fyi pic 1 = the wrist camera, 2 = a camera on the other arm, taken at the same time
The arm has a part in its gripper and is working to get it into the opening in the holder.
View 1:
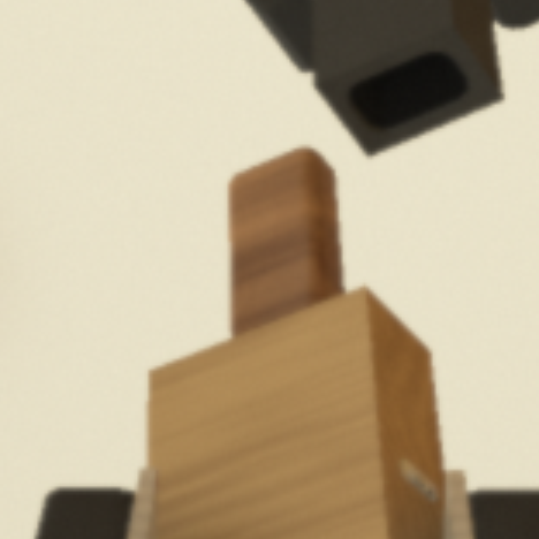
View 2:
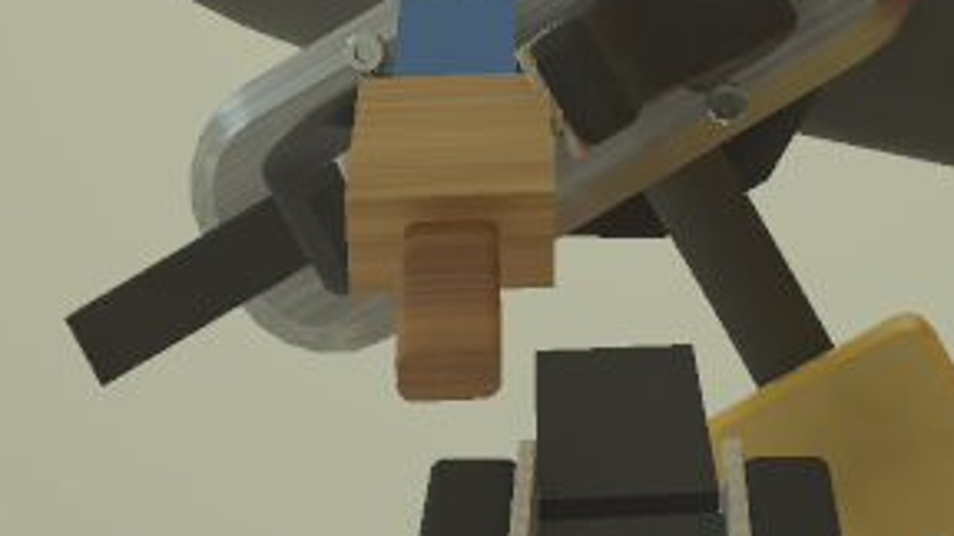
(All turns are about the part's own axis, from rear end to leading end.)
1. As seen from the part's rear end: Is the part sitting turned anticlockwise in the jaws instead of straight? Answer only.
yes
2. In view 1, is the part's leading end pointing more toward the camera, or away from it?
away
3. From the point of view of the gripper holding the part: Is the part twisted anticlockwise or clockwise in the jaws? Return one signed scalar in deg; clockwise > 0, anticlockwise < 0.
-30.6
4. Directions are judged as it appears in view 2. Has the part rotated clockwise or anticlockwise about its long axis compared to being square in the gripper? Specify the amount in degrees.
30.6° clockwise
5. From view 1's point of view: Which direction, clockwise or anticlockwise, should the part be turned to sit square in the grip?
clockwise
